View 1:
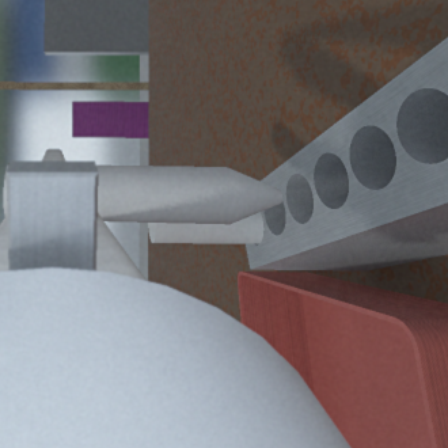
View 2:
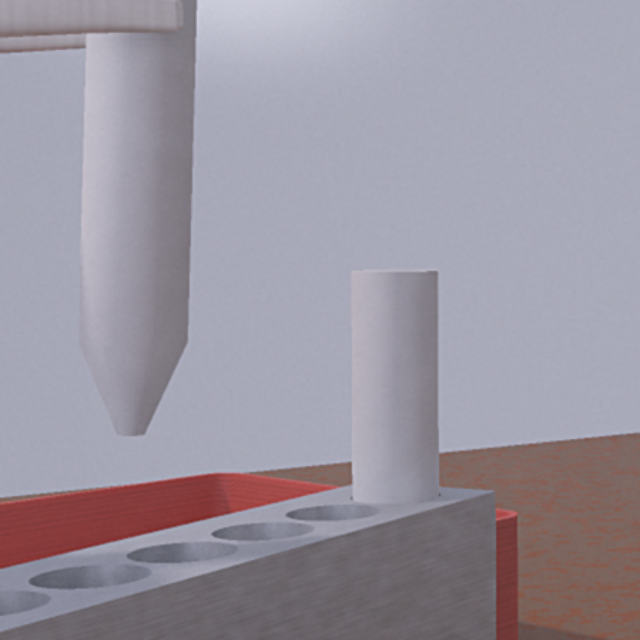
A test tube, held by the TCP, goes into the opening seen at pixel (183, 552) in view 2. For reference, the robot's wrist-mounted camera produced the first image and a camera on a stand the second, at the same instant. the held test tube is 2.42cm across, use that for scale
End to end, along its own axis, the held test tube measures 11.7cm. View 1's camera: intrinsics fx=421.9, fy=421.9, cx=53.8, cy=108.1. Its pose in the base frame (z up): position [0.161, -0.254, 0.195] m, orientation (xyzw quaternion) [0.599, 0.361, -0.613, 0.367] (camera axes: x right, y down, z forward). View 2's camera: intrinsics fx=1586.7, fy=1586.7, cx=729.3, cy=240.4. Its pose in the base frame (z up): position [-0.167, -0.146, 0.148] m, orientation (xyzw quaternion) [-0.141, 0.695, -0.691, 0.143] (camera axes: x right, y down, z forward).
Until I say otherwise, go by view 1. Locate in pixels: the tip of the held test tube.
(279, 196)

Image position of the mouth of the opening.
(330, 180)

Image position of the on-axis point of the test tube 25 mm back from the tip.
(219, 195)

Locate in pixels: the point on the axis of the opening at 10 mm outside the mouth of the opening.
(307, 180)

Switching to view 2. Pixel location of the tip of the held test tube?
(131, 434)

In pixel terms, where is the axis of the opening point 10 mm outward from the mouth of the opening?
(183, 509)

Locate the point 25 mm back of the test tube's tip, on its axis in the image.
(133, 327)

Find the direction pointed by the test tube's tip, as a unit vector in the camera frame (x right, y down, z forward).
[-0.02, 1.00, -0.01]

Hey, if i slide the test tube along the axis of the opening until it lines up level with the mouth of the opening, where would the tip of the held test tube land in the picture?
(131, 554)

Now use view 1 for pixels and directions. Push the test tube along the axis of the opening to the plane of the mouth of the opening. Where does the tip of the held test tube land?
(345, 197)

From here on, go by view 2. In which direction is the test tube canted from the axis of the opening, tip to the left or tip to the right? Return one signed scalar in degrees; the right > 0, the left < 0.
-2

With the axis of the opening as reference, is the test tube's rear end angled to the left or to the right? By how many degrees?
Right, 2 deg

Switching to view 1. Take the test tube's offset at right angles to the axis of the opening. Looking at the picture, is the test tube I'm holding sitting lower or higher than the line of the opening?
lower

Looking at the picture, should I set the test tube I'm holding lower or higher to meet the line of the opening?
higher

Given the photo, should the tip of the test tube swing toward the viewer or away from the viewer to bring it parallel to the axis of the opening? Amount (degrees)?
Away, 2 deg
